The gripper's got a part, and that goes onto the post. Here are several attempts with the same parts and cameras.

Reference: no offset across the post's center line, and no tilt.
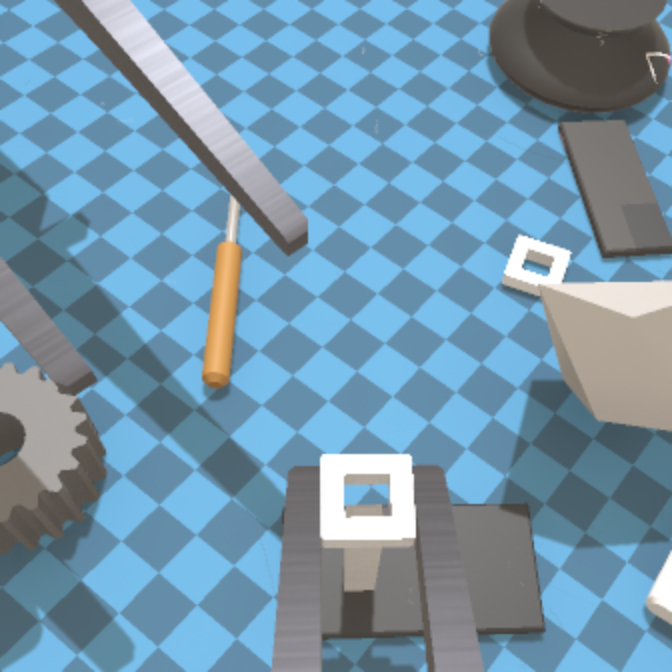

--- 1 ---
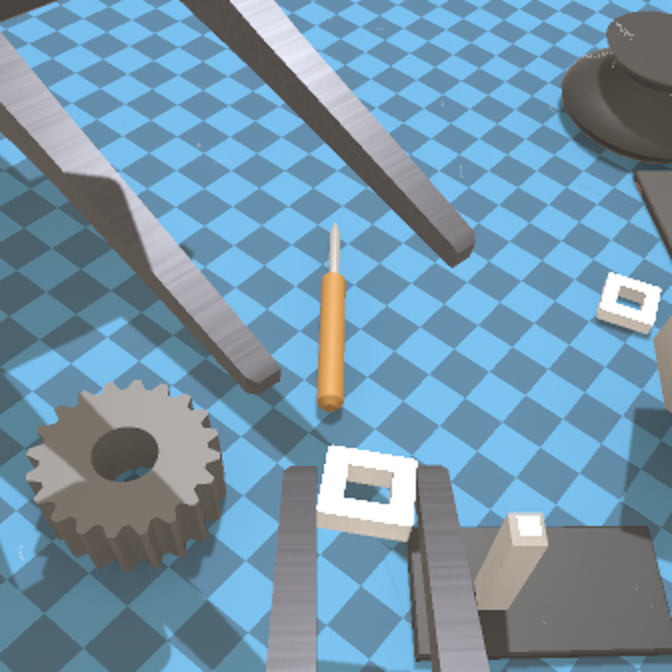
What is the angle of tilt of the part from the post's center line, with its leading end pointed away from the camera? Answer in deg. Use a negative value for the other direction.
-14

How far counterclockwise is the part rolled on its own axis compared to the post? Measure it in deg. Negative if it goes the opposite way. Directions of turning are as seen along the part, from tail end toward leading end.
-9

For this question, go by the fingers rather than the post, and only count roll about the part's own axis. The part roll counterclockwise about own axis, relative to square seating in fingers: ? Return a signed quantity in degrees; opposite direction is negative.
-8
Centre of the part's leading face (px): [365, 500]
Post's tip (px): [529, 526]
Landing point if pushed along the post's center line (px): [363, 513]
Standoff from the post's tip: 5.1 mm

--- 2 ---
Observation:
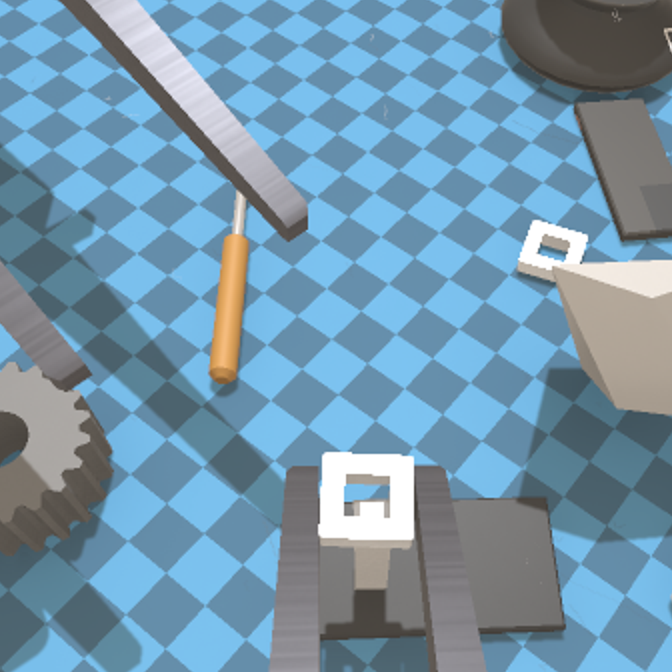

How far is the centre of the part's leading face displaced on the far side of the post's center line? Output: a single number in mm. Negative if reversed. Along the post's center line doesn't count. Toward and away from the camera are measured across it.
1.5

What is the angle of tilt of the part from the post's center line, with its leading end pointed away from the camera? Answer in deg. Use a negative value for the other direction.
0

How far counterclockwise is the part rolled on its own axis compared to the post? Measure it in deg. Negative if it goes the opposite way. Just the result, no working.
-3

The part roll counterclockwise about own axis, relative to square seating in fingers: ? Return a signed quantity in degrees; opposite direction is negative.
-3
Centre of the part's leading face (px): [366, 505]
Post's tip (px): [372, 513]
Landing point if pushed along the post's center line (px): [366, 506]
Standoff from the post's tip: 0.5 mm

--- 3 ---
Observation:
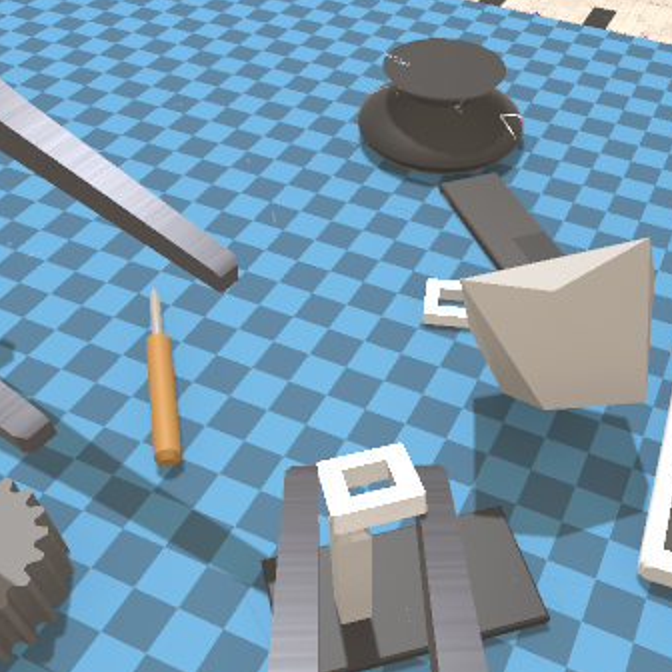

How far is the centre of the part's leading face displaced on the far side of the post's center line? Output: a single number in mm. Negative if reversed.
-0.3

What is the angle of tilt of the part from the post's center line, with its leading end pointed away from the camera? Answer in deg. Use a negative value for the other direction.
-17

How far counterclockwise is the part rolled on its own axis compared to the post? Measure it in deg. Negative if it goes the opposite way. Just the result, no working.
-1

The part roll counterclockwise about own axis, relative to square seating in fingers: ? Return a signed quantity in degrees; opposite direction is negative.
10
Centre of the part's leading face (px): [371, 497]
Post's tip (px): [349, 523]
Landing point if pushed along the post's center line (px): [371, 523]
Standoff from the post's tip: 9.1 mm

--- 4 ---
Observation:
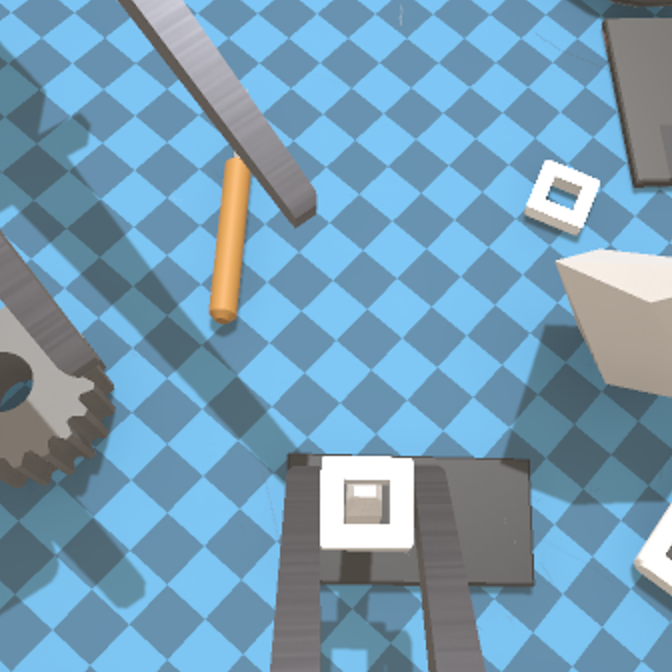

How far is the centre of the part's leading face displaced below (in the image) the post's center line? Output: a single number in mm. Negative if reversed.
3.5

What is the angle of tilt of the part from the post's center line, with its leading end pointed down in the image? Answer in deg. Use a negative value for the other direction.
0

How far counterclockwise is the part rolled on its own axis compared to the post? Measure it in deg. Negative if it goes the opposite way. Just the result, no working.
0

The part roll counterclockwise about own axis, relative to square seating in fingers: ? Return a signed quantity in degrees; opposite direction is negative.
-2
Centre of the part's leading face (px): [366, 506]
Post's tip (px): [364, 497]
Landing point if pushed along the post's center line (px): [364, 514]

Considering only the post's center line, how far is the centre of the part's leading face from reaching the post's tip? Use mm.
Unclear from nearly end-on: roughly 0 to 15 mm. A look from the side would help.

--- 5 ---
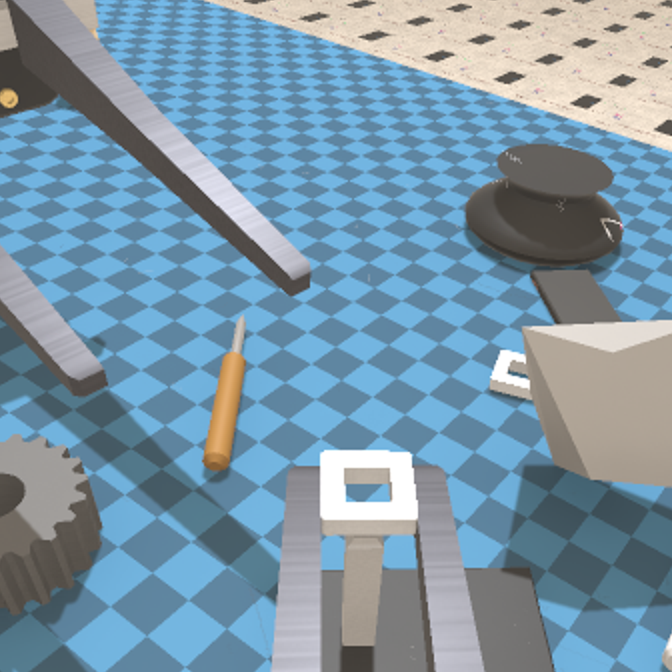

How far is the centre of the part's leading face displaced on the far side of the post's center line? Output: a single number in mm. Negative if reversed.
0.1

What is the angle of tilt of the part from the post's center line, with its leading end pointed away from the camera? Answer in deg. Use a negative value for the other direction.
0

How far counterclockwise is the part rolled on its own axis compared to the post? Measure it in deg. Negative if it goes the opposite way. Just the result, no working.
0

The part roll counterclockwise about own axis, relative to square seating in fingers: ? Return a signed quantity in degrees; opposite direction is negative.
0
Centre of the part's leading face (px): [366, 500]
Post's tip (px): [364, 529]
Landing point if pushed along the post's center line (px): [364, 529]
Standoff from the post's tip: 8.1 mm

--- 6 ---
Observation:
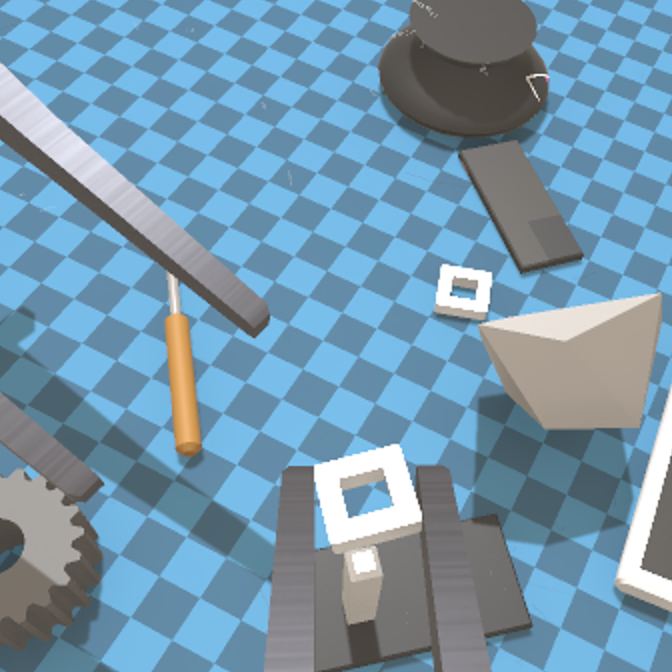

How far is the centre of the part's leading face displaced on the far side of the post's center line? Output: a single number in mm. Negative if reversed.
2.0

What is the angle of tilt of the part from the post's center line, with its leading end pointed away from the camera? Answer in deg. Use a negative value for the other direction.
-4

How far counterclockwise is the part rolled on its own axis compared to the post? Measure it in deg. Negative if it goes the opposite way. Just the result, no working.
1

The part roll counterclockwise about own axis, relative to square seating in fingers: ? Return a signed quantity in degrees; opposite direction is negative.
11
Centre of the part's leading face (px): [368, 504]
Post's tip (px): [363, 561]
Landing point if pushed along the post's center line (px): [363, 552]
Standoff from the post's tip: 26.2 mm

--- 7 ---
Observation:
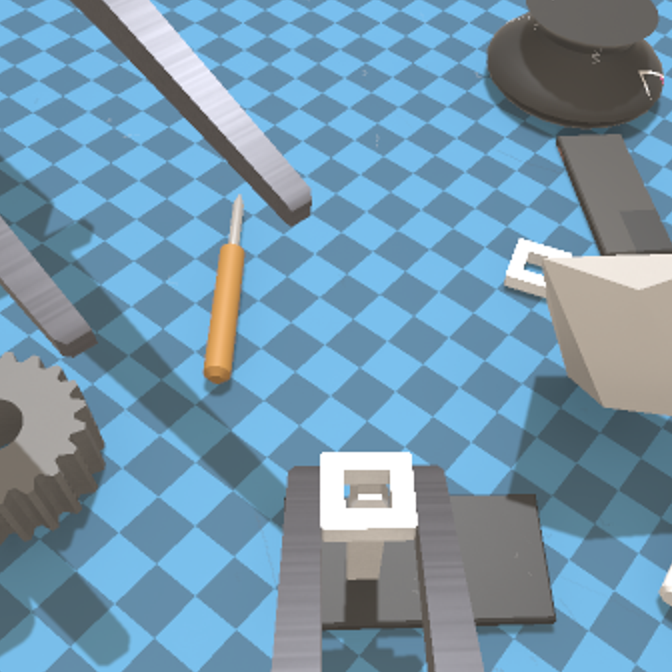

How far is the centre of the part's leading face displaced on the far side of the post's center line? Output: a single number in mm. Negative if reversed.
-3.5

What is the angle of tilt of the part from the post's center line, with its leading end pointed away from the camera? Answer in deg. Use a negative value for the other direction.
-6

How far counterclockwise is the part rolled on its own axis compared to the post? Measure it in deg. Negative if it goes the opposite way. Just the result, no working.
0

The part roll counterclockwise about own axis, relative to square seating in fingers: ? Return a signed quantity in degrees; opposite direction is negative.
0
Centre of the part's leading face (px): [366, 503]
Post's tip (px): [369, 489]
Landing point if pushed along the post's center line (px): [366, 505]
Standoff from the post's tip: 1.1 mm
